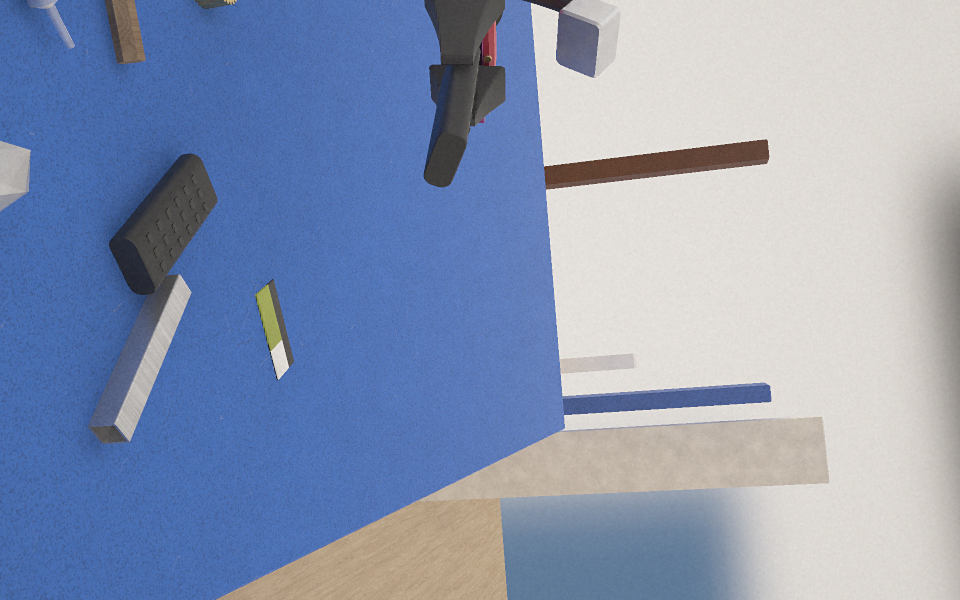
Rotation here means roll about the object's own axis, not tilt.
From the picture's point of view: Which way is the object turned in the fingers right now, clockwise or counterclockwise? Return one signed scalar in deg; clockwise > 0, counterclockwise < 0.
20
